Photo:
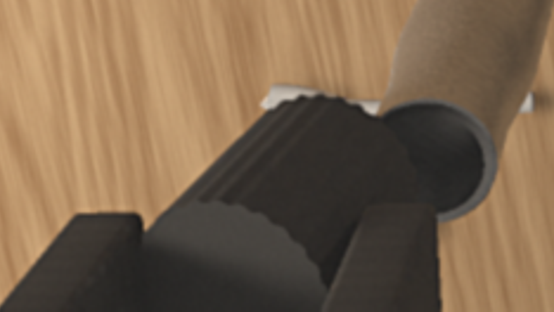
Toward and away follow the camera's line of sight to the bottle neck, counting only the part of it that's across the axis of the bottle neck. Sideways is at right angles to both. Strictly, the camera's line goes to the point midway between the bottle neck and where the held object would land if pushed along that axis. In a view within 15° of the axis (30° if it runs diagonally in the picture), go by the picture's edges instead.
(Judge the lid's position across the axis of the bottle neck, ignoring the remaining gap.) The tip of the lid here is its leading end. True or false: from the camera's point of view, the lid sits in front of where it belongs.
False

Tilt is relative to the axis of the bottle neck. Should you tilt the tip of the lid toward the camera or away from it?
away

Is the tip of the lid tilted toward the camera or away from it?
toward

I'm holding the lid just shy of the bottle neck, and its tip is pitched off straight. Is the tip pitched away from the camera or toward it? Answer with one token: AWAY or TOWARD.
TOWARD

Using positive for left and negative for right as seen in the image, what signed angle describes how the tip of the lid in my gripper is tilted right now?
-11°

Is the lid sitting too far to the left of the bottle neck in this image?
Yes
